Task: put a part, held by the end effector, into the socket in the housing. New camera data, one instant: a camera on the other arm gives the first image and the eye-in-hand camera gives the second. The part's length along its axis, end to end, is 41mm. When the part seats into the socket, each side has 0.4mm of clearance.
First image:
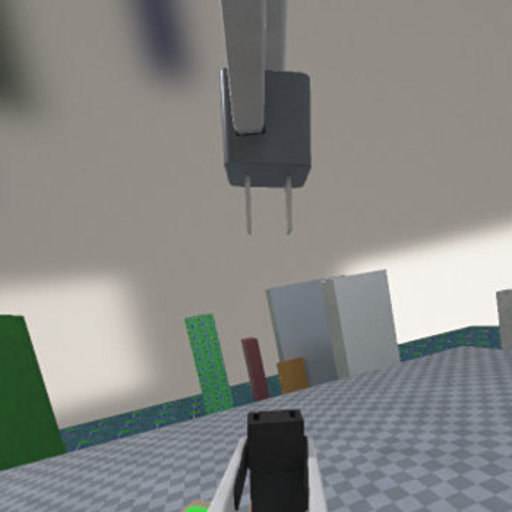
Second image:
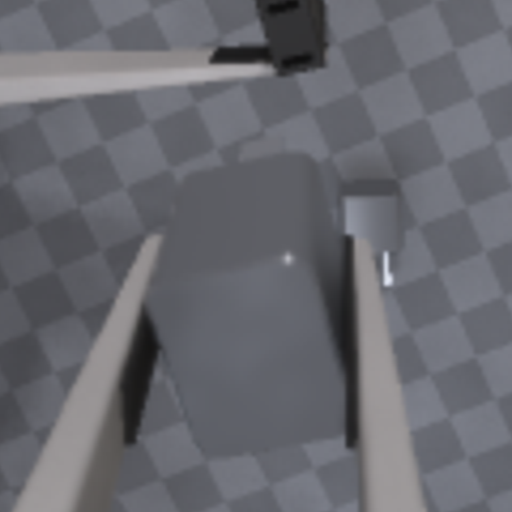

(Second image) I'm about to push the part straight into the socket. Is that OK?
Yes. It's lined up and straight, so slide it straight in.

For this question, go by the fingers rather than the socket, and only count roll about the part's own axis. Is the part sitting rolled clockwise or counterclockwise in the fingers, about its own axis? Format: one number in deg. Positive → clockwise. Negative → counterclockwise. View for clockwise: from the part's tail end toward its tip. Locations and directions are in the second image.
-14

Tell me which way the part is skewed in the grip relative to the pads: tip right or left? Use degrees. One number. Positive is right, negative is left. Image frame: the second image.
0
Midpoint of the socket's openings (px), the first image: (274, 415)
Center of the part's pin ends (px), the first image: (269, 233)
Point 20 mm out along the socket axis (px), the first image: (272, 359)
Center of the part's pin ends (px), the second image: (274, 177)
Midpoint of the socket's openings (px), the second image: (290, 34)
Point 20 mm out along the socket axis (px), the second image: (286, 70)
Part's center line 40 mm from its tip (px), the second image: (253, 355)
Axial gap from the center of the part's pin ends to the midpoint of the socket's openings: 61 mm
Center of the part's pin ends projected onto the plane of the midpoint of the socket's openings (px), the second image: (290, 35)
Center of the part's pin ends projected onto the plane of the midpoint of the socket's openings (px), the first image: (275, 415)
